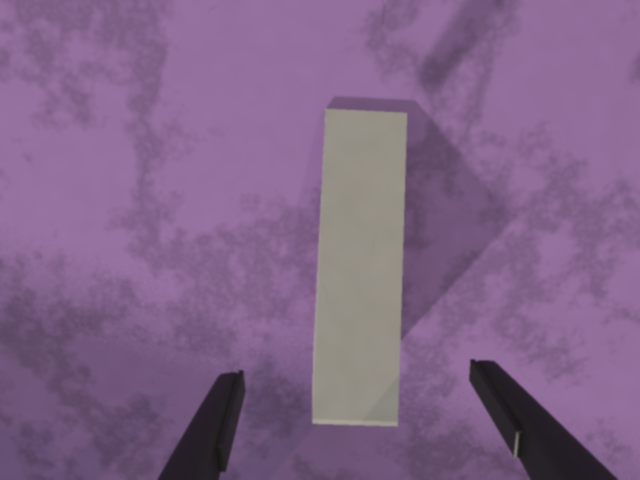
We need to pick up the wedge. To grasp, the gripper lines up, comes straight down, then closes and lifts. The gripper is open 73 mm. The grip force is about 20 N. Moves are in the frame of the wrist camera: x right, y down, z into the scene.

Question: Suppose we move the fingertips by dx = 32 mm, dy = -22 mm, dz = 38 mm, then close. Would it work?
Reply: No.
